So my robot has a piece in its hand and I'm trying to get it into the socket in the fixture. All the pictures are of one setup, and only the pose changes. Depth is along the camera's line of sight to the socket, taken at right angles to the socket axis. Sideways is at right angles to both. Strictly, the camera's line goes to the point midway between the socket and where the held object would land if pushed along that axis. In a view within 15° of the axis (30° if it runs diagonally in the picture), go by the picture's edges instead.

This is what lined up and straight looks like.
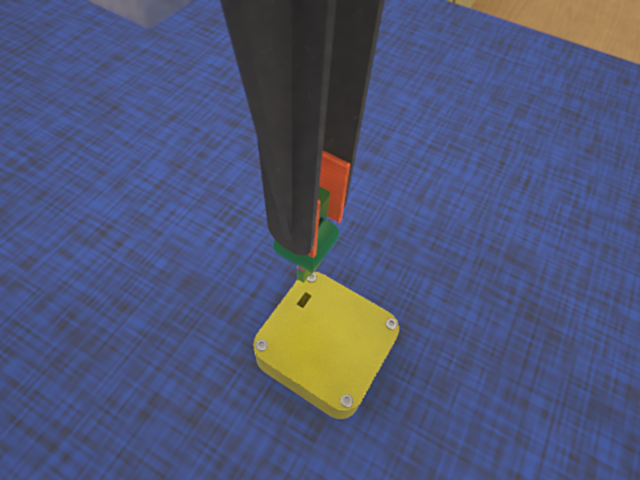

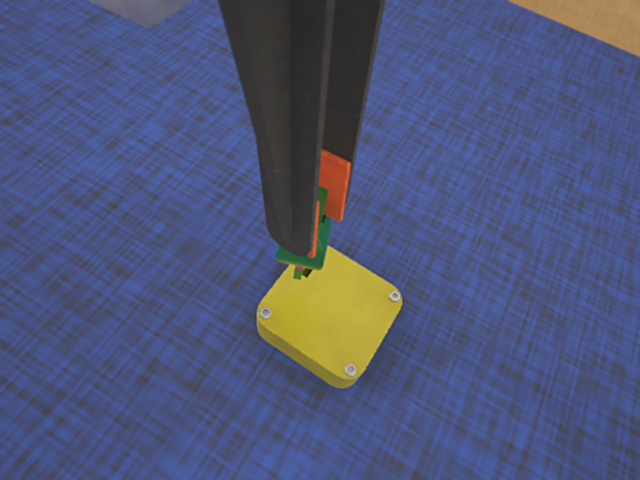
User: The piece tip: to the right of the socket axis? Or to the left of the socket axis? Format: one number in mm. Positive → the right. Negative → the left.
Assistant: -4.3
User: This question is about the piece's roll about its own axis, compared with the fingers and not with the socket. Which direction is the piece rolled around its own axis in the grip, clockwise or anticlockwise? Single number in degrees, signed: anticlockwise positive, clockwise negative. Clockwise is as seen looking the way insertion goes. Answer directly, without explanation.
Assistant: 22
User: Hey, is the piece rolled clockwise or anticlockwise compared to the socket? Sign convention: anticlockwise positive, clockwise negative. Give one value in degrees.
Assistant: 22
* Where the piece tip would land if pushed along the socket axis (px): (295, 286)
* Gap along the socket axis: 16.5 mm

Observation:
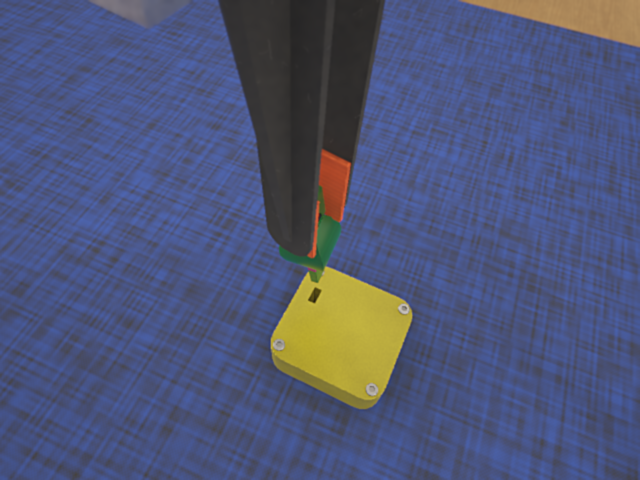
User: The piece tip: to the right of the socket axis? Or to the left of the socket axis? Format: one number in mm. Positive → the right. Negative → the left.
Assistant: 0.6
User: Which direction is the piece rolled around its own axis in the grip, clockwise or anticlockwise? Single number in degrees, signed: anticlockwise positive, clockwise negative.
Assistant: 10
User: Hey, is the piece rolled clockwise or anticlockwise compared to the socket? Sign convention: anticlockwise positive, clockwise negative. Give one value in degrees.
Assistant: 3
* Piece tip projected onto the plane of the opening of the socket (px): (315, 298)
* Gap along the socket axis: 24.5 mm

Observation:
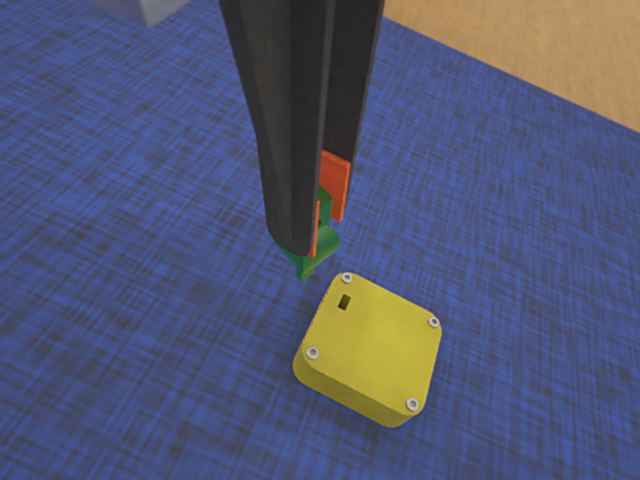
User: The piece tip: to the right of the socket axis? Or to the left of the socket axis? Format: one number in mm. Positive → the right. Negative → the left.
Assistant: -21.9
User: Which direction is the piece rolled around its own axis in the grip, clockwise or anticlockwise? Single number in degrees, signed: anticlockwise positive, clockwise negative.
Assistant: -16
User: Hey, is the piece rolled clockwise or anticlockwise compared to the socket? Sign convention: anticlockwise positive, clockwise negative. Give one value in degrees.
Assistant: -25
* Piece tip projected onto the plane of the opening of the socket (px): (301, 283)
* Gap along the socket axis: 7.2 mm

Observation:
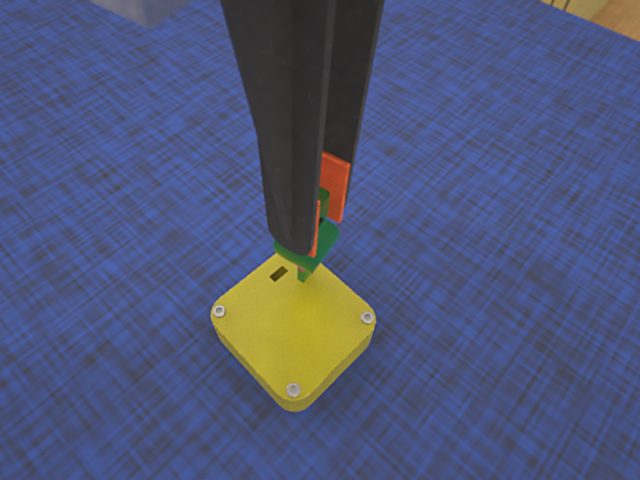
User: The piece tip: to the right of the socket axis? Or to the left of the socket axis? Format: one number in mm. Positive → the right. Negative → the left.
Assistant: 12.0
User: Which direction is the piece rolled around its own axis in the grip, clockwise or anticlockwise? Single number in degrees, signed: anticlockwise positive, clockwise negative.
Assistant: 0
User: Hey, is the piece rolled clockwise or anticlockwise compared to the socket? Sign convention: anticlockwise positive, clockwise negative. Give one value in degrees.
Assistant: 13
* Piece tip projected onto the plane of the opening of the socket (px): (305, 275)
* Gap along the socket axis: 0.8 mm

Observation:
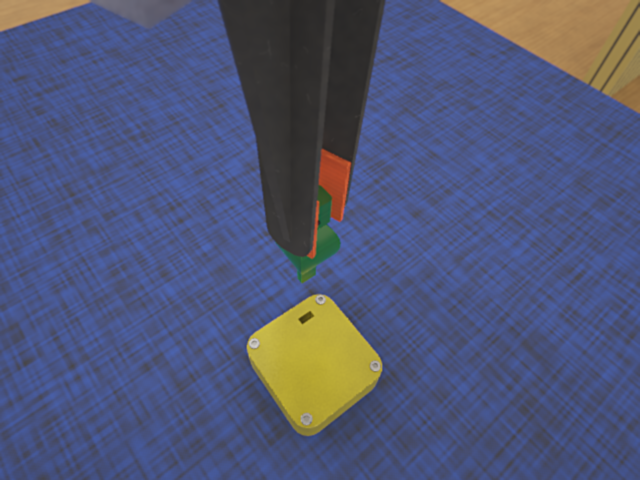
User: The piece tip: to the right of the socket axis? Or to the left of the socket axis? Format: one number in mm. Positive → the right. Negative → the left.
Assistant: 0.0
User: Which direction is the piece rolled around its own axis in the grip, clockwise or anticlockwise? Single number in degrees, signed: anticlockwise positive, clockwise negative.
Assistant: -21
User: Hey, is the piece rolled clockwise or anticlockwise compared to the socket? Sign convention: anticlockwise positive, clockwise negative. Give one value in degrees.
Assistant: 0
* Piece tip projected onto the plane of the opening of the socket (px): (306, 321)
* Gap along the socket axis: 49.1 mm

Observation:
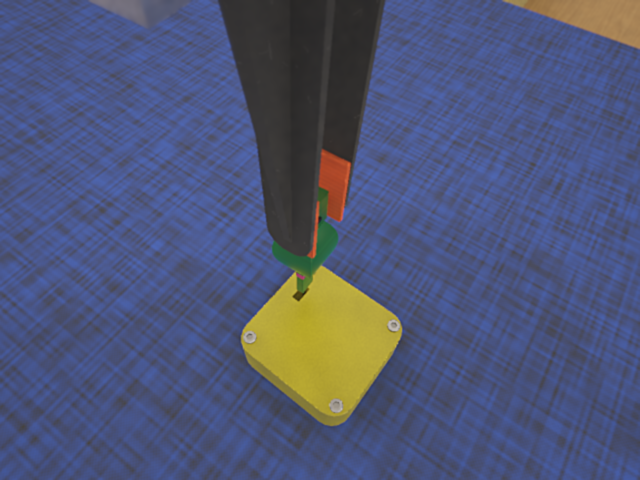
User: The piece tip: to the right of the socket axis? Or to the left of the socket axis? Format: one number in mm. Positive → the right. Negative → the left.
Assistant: 1.6
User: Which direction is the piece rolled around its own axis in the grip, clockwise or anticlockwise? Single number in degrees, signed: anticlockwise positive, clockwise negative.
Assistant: -1
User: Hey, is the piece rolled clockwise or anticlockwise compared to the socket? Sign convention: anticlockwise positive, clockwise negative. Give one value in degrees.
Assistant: 4
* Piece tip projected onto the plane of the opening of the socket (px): (304, 294)
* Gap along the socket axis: 9.1 mm

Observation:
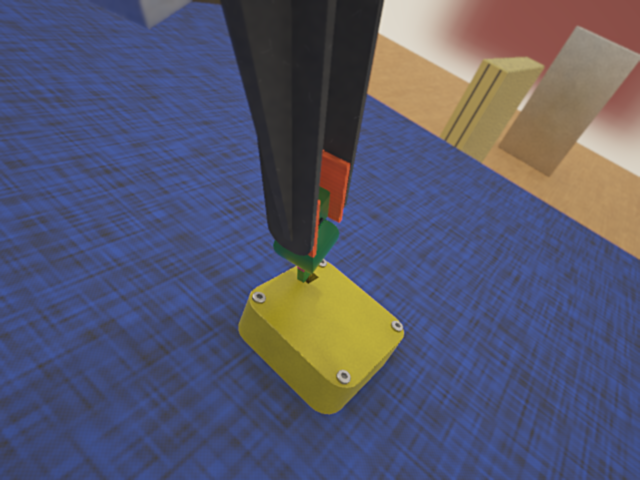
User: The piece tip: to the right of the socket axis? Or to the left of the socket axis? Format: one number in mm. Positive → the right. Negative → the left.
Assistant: -2.8
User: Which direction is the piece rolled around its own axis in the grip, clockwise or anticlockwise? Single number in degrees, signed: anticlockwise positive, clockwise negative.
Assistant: 0
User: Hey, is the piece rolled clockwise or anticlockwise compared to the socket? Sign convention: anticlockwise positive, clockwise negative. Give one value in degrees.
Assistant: 11
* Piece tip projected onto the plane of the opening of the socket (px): (303, 278)
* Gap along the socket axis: 2.2 mm
